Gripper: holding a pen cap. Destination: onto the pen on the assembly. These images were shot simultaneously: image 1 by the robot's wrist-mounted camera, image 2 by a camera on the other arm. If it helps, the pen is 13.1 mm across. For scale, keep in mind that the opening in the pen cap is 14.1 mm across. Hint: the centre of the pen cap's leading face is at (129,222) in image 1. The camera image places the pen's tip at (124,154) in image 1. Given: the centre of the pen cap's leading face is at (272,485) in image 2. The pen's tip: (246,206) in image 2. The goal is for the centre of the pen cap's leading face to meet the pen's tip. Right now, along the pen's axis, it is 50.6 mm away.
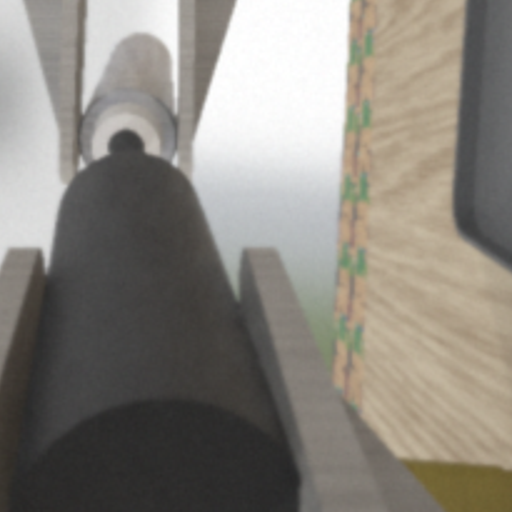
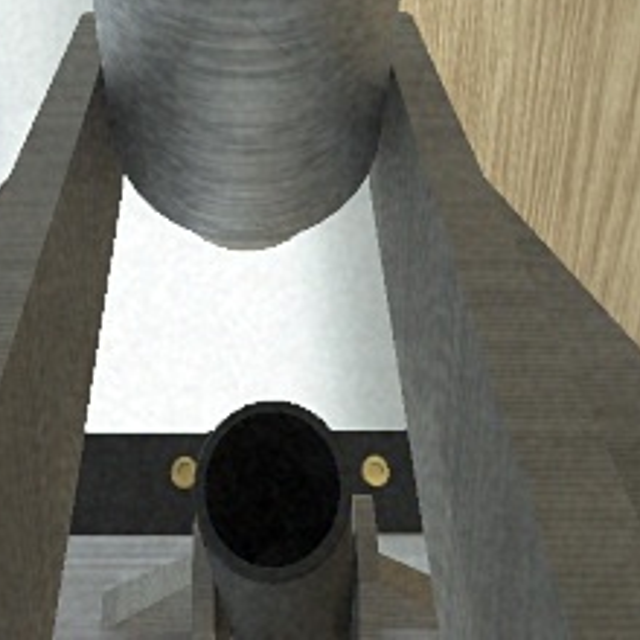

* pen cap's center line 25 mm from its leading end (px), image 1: (138,310)
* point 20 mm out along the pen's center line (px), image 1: (119,185)
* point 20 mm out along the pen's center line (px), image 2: (246,320)
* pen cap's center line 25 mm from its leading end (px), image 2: (282,555)
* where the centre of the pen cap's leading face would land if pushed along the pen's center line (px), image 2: (282,255)
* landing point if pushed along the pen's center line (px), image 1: (140,131)

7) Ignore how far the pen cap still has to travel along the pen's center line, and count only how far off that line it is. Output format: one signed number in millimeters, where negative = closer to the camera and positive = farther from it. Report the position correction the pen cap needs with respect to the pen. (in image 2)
4

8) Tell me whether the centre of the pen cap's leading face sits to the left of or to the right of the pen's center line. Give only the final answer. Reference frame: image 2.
right

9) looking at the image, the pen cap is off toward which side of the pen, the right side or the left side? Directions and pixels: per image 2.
the right side

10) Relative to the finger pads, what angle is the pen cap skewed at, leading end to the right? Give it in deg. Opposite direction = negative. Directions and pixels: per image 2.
-3

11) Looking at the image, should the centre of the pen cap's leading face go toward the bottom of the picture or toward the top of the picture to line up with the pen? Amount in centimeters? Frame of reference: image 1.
0.4 cm down

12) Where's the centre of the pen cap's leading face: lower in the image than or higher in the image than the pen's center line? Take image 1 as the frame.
higher
